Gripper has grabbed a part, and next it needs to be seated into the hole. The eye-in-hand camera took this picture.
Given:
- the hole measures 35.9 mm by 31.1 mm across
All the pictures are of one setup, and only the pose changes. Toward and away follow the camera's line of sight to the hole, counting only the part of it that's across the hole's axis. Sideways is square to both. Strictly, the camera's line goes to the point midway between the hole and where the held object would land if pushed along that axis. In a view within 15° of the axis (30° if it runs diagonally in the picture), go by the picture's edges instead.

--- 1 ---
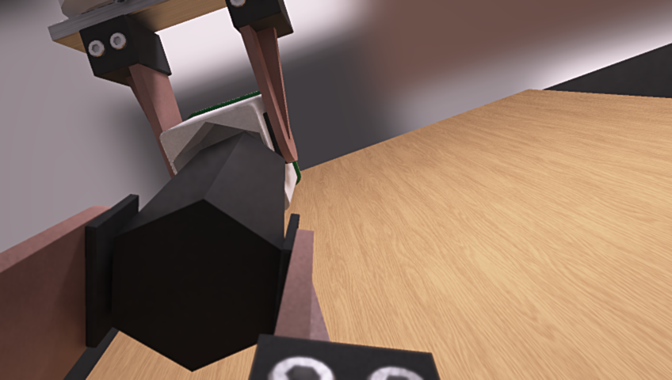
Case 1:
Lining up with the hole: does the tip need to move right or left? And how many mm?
left, 5.5 mm
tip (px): [241, 178]
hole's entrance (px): [225, 172]

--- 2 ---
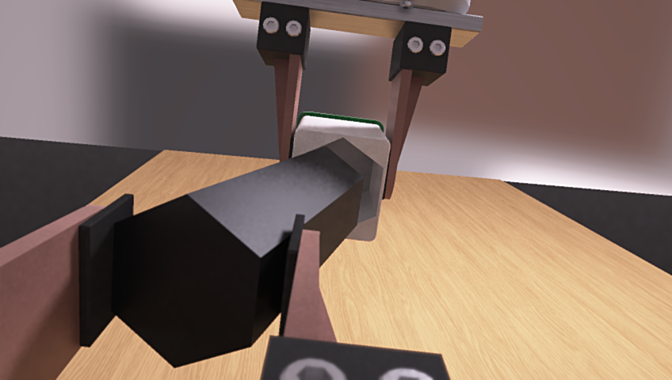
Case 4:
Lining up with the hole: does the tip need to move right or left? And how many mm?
right, 5.6 mm
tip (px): [319, 193]
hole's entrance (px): [336, 187]

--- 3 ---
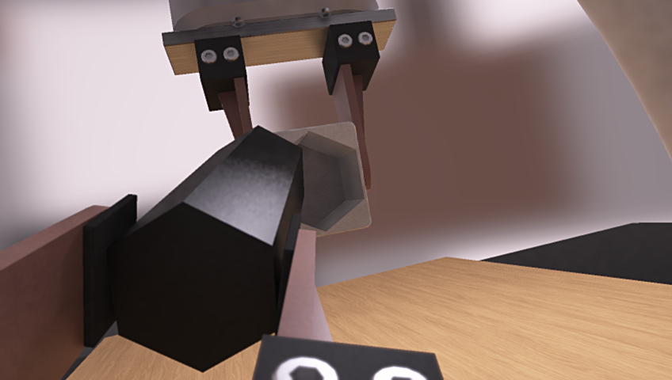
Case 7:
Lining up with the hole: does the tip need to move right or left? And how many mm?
right, 19.4 mm
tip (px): [261, 173]
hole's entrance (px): [317, 181]

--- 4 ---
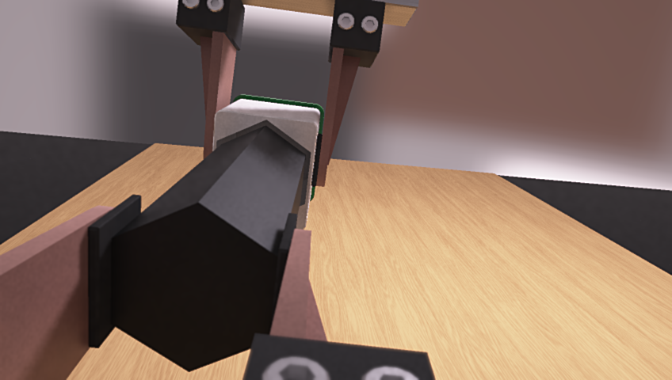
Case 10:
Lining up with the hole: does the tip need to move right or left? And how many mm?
0.0 mm
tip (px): [261, 173]
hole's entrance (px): [261, 173]

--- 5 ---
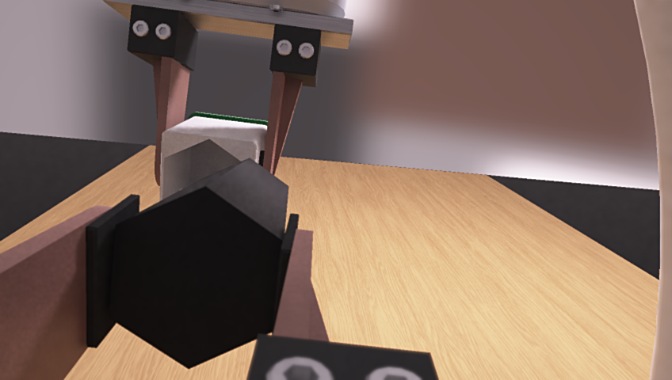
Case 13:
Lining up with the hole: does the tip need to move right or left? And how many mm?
left, 16.2 mm
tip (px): [244, 205]
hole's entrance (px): [206, 187]

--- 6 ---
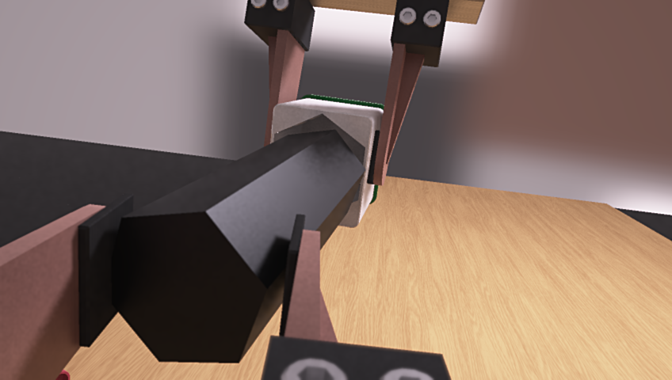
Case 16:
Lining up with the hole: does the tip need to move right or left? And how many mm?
left, 1.4 mm
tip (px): [318, 173]
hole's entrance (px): [316, 167]

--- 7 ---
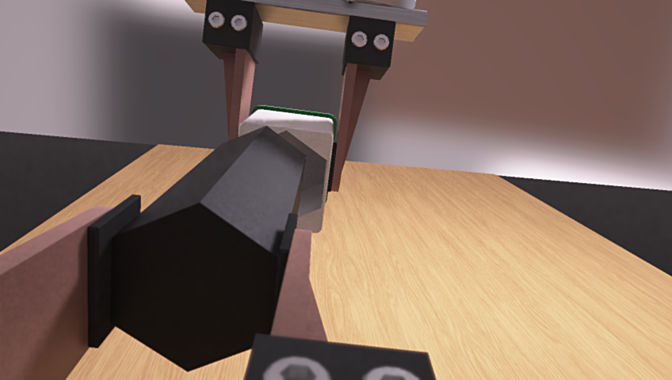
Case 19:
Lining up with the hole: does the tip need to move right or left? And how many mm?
right, 7.1 mm
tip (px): [261, 173]
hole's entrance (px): [281, 179]

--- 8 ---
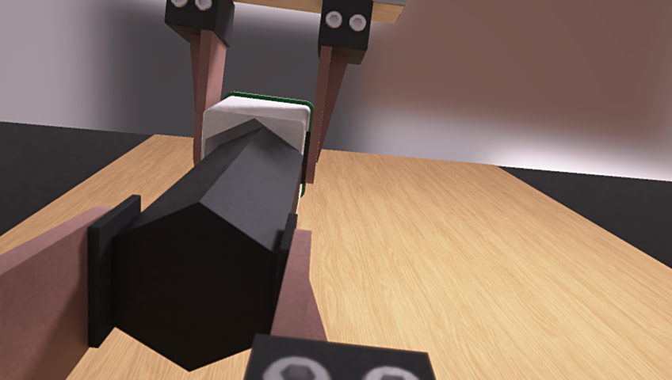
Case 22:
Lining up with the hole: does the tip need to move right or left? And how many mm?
left, 3.1 mm
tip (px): [259, 174]
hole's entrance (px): [250, 170]
